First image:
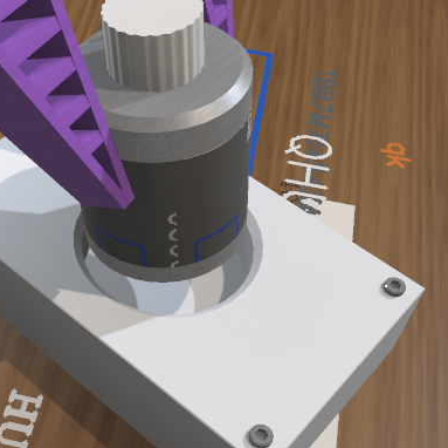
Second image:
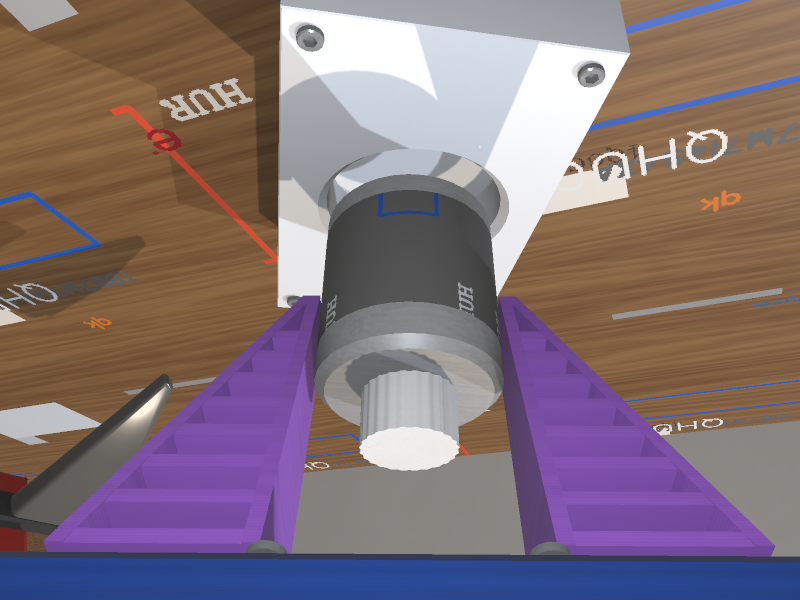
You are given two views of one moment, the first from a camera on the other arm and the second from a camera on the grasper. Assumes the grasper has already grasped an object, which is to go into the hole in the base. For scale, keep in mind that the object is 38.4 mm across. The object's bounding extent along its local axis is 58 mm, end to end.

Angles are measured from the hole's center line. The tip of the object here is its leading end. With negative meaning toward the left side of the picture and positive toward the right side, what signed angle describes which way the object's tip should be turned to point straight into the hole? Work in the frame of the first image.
-7°
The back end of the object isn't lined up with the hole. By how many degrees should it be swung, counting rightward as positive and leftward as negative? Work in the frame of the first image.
+7°
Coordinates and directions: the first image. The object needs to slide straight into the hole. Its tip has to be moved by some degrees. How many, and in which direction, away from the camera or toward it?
4 degrees, away from the camera.
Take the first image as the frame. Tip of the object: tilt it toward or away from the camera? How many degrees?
Away, 4°
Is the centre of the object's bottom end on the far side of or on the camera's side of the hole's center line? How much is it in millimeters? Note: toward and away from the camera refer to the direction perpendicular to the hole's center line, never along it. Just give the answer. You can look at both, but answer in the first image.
camera's side, 1 mm
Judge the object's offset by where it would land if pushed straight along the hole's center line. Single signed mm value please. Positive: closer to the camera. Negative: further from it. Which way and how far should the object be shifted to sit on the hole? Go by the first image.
-1
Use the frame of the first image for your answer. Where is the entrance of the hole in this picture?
[168, 238]
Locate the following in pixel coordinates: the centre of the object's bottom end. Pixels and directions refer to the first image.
[165, 227]
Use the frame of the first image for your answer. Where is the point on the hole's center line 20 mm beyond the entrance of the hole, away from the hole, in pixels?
[174, 181]
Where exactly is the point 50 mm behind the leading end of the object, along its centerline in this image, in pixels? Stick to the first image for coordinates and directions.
[154, 44]
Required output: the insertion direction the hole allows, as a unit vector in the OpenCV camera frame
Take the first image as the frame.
[-0.05, 0.60, 0.80]
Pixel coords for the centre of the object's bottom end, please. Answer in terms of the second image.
[409, 227]
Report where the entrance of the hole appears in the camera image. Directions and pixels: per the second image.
[413, 212]
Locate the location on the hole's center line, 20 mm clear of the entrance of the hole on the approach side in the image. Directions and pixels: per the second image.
[413, 283]
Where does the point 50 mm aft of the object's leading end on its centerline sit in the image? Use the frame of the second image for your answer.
[409, 413]
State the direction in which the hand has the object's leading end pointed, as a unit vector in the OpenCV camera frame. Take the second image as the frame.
[0.00, -0.80, 0.60]
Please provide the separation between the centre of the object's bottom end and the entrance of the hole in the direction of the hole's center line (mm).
5 mm
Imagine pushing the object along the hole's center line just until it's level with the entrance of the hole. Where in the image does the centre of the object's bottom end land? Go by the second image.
[409, 211]
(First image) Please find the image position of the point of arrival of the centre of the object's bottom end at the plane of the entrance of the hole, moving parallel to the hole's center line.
[164, 240]
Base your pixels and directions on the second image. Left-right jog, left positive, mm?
-1 mm
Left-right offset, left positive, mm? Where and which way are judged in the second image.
1 mm
